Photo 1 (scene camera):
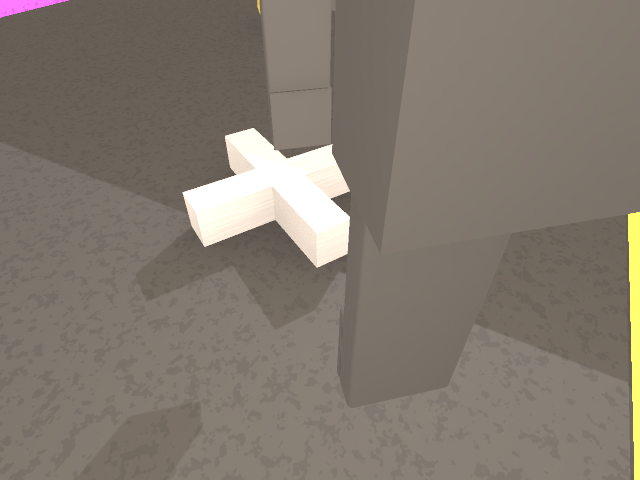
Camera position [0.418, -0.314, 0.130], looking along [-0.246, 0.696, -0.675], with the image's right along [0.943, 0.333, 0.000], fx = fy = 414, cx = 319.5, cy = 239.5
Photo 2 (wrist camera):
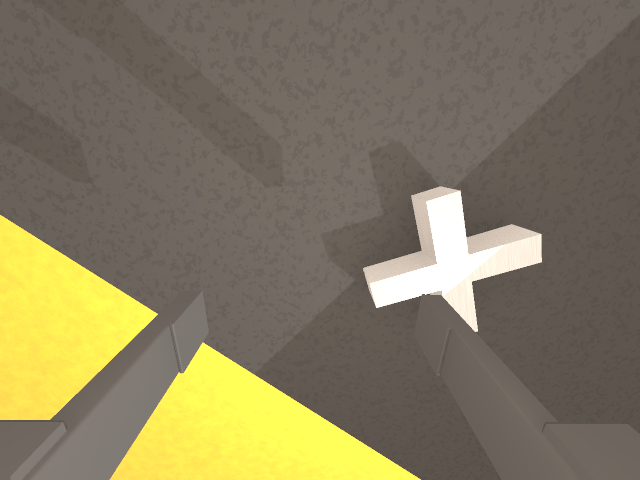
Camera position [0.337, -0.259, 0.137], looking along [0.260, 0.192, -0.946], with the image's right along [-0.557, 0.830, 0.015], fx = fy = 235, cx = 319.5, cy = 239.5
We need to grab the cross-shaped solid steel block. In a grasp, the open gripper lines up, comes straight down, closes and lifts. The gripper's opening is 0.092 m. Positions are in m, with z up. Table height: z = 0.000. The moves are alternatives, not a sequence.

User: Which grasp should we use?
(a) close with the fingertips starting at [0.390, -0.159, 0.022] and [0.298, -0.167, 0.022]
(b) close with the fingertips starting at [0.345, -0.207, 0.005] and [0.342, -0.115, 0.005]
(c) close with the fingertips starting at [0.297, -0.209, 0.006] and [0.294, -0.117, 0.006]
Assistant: (b)

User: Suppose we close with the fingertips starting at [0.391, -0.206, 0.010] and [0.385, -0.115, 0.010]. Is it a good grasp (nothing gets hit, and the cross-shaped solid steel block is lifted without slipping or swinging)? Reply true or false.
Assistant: false

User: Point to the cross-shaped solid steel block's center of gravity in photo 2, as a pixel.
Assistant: [445, 265]

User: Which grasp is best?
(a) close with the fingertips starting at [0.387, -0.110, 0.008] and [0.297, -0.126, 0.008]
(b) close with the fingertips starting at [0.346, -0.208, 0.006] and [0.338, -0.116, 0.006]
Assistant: (b)

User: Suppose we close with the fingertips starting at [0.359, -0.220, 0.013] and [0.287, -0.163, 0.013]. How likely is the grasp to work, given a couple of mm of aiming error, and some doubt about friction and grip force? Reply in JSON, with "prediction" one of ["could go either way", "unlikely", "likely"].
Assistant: {"prediction": "likely"}

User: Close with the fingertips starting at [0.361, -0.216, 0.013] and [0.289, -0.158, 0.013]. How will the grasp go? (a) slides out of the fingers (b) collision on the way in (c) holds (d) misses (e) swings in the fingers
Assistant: c

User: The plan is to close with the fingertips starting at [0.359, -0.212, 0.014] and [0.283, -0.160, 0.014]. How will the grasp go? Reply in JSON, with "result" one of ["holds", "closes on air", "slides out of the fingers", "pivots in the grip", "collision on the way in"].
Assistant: {"result": "holds"}

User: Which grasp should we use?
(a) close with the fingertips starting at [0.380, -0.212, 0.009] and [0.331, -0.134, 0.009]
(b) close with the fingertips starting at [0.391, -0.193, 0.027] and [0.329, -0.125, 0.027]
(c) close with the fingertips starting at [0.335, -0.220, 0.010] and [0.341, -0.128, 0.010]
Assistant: (c)
